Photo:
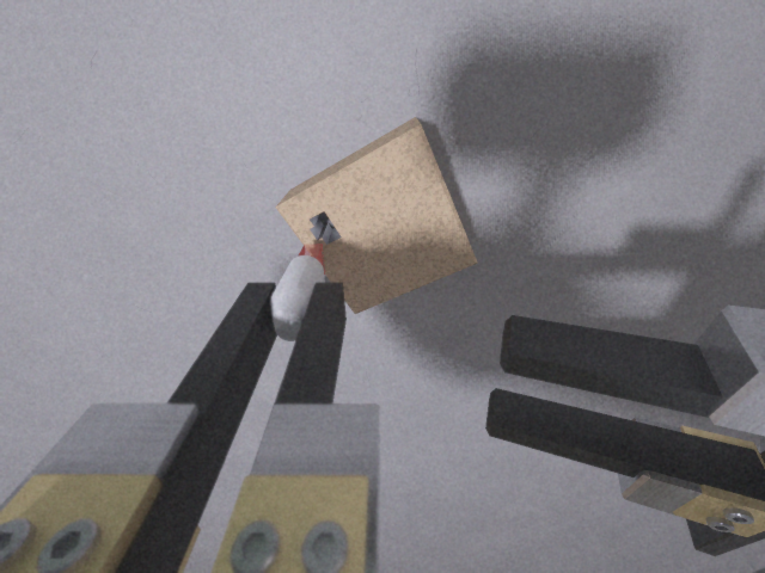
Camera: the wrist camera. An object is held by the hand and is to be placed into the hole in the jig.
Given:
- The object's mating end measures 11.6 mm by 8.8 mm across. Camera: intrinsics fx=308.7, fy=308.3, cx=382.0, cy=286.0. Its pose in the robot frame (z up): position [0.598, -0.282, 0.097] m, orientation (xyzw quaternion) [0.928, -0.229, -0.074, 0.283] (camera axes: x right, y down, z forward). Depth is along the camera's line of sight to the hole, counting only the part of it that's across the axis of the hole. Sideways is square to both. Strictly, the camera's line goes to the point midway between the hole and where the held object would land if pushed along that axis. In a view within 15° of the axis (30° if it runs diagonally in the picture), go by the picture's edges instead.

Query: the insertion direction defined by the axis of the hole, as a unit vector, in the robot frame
[0.00, 0.00, -1.00]
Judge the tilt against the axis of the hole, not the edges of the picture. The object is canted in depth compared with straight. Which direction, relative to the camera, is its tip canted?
Away from the camera
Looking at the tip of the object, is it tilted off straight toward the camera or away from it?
Away
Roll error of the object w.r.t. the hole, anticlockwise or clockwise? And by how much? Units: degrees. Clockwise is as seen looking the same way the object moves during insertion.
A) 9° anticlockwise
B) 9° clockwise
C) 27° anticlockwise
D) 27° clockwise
D
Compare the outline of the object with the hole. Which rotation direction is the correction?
Counterclockwise
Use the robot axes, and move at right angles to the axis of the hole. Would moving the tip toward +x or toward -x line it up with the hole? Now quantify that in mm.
7.8 mm +x
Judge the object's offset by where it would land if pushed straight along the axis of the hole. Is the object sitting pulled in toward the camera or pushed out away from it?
Pushed out away from the camera, 10.1 mm.
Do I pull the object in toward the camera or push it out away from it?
Pull it in toward the camera, 10.1 mm.
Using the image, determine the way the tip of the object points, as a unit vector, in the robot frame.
[-0.05, -0.04, -1.00]
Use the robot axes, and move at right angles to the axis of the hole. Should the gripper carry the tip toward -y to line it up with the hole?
No
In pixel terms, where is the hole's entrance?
[325, 228]
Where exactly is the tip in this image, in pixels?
[315, 257]
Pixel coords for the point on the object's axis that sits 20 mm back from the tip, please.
[304, 284]
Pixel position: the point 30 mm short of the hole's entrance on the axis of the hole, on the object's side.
[309, 269]
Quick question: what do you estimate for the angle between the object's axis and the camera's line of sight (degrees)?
27
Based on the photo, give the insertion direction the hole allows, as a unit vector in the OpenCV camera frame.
[0.01, -0.56, 0.83]
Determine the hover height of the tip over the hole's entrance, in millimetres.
6.0
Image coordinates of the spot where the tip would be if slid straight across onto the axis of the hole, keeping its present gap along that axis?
[322, 235]
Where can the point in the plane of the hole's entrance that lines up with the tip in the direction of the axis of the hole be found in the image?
[318, 250]
